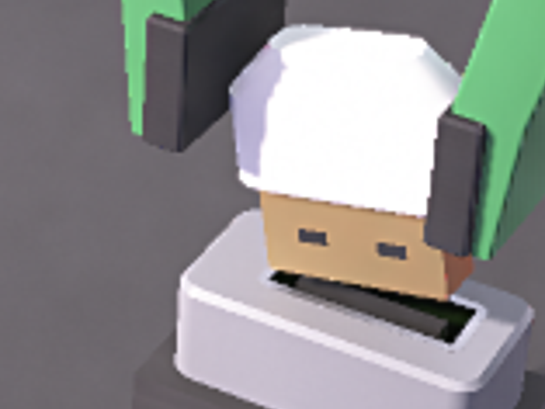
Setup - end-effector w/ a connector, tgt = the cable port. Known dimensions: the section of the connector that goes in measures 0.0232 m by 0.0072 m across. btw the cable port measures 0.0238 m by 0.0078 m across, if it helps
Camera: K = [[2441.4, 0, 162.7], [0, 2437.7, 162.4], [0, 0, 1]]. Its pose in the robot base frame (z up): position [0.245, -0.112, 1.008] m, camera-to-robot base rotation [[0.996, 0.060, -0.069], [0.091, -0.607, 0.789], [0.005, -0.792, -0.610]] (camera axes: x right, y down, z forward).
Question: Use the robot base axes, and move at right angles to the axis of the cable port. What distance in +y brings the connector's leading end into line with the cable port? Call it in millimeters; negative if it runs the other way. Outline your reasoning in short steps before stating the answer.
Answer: Move right ≈ 0.5 mm, along [1.00, -0.05, -0.03]
Move away from the camera ≈ 1.4 mm, along [0.04, 1.00, -0.07]
y: 0.5 × -0.05 + 1.4 × 1.0 = 1.4 mm
=> 1.4
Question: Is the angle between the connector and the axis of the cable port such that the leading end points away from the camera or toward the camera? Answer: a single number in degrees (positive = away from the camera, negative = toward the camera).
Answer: -6
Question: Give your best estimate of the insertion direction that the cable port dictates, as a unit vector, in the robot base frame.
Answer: [-0.03, -0.06, -1.00]
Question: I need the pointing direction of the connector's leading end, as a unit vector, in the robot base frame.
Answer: [0.15, -0.17, -0.97]
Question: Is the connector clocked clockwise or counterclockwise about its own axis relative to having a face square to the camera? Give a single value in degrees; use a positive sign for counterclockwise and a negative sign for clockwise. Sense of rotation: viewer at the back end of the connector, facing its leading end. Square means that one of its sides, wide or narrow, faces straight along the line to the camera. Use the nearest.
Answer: -30
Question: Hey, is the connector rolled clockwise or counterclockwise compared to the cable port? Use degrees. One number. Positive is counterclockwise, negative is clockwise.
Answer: -2
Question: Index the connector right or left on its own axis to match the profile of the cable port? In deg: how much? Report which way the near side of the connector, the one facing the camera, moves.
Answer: right, 2 degrees
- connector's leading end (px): (370, 271)
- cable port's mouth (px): (372, 295)
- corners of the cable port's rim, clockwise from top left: (296, 247), (478, 310), (452, 345), (267, 280)
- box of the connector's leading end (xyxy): [268, 241, 474, 302]
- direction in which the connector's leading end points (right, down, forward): [0.13, 0.88, 0.45]
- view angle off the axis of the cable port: 53 degrees
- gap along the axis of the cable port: 4.5 mm
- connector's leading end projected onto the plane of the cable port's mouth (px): (366, 302)
